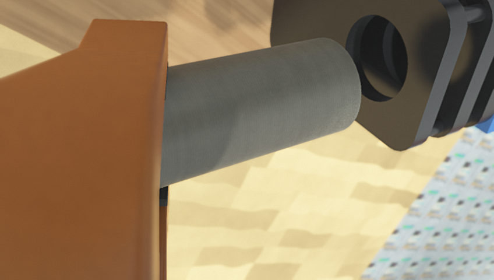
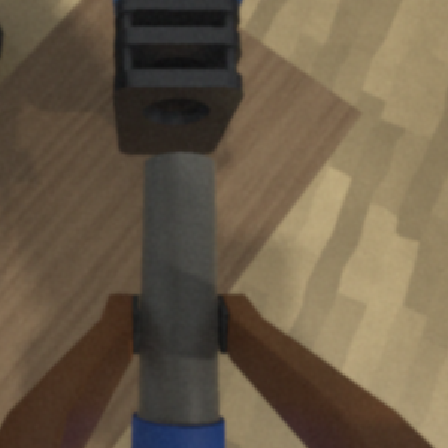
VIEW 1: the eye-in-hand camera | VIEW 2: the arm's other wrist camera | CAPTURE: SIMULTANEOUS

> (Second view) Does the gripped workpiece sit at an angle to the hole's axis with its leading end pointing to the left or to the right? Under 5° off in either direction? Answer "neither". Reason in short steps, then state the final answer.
Leading end at [179, 164]
50 mm back along its center line: [178, 294]
If it were straight, that would be at [181, 294]
The difference has a component of 2.9 px to the left
At about 2.73 px/mm, that's 2.9 / 2.73 = 1.1 mm
Its rear end leans asin(1.1 / 50) = 1° that way, so its leading end points to the right
=> neither
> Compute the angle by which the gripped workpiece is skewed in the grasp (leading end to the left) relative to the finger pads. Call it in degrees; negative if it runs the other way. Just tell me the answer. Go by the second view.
-2
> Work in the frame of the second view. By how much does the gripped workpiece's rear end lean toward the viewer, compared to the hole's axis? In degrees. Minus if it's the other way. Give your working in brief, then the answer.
If it were straight, the gripped workpiece would be seen about 73° from end-on
It's seen about 71° from end-on
Its rear end leans 73 - 71 = 2° toward the viewer, so its leading end points away from the viewer
=> 2
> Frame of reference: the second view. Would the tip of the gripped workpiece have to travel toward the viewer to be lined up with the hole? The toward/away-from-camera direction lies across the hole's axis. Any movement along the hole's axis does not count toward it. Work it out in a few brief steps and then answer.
The second view: leading end at [179, 164], hole at [176, 112]
The first view: leading end at [326, 85], hole at [374, 59]
Let g be the gap along the axis, d the offset away from the second view's camera, and s the offset to the right in the second view
s ≈ 1.0 mm
In the second view it looks 20.4 mm out along the axis: 0.92 g + 0.39 d = 20.4
In the first view it looks 4.4 mm across the axis (down is positive): -0.49 d + 0.87 s = 4.4
Solving: g = 25.2 mm, d = -7.2 mm
=> no
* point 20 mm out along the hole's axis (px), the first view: [325, 70]
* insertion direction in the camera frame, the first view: [0.86, -0.25, 0.45]
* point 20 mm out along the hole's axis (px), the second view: [176, 157]
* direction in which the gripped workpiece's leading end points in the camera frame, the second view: [0.03, -0.97, 0.26]
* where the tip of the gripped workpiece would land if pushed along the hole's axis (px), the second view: [178, 105]
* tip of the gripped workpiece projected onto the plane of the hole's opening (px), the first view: [389, 69]
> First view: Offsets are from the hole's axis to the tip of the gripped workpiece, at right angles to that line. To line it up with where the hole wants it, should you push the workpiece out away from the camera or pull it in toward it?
Push out
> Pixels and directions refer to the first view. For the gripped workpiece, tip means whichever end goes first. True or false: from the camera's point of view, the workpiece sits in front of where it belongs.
True
